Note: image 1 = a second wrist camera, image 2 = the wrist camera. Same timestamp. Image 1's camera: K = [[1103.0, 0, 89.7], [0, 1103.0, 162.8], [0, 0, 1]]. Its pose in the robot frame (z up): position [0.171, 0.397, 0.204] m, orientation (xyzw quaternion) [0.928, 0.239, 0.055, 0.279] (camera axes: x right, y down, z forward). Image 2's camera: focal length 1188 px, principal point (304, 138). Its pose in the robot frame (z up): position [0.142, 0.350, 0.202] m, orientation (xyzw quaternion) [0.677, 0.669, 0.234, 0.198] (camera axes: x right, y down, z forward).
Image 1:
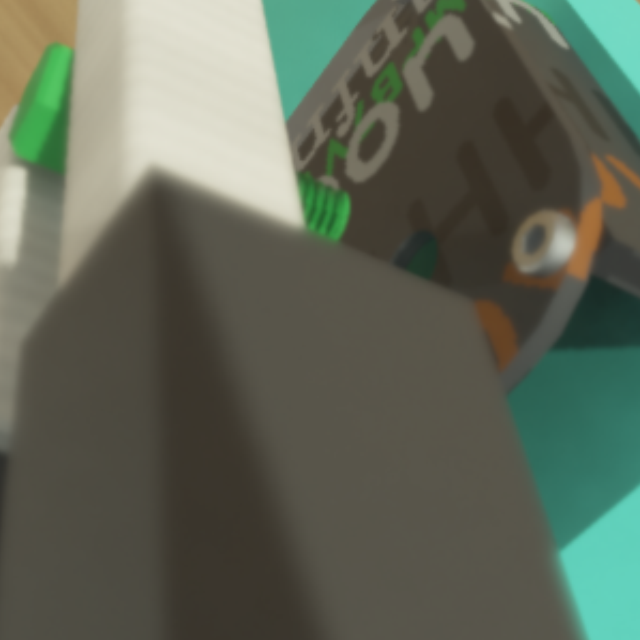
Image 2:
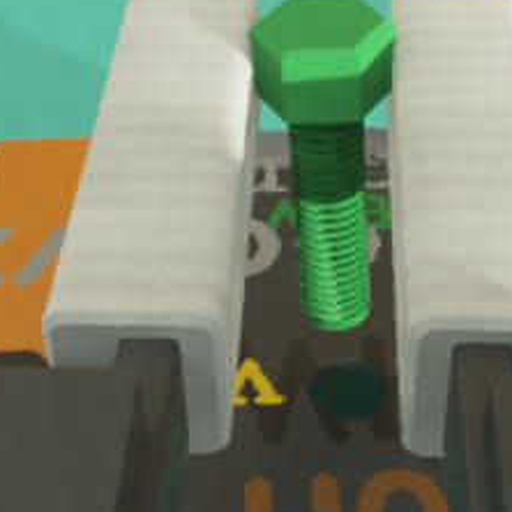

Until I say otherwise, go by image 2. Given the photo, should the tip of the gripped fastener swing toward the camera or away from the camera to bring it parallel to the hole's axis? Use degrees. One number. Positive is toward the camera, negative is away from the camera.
-1
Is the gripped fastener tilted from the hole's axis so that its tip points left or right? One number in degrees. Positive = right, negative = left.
3
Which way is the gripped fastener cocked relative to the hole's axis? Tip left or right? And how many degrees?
right, 3°
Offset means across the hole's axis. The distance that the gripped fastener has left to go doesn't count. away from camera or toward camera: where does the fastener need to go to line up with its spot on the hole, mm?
toward camera, 3.0 mm
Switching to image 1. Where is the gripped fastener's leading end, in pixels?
(331, 223)
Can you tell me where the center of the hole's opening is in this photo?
(410, 268)
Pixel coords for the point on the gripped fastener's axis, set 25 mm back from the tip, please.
(65, 109)
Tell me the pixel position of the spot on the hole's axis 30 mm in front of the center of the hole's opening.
(94, 121)
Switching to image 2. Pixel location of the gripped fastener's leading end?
(335, 308)
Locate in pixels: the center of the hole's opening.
(348, 388)
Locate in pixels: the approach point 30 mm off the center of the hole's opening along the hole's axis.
(354, 102)
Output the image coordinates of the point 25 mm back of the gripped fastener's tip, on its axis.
(322, 58)
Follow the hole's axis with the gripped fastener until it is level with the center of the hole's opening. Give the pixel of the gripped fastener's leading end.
(335, 363)
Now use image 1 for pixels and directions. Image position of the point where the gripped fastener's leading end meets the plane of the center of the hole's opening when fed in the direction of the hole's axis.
(396, 253)
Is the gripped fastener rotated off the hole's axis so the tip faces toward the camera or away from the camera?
toward
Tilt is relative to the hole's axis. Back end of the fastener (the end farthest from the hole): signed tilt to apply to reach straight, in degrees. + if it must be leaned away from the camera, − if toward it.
-2°
